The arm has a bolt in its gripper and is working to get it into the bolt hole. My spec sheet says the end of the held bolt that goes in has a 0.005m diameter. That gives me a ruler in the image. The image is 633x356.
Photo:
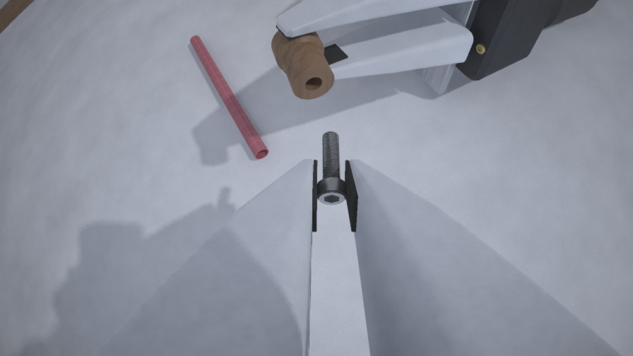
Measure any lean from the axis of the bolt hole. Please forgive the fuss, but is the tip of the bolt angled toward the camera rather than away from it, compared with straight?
No
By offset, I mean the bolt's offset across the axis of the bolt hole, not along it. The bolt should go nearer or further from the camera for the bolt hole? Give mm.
Nearer, 6.4 mm.
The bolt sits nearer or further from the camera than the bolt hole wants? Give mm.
Further, 6.4 mm.
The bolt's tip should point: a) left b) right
a
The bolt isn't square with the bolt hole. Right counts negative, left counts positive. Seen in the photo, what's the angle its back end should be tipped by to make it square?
-17°
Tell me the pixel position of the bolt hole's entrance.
(313, 83)
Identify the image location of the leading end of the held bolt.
(330, 136)
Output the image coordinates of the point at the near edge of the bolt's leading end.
(328, 130)
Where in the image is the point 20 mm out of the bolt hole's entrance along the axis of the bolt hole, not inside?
(335, 133)
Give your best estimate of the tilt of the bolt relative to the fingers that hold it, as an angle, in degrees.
36
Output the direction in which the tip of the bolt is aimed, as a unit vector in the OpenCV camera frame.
[0.01, -0.85, 0.53]
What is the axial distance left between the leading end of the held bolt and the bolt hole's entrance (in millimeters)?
15.9
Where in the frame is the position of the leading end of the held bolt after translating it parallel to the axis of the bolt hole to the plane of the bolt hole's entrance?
(314, 98)
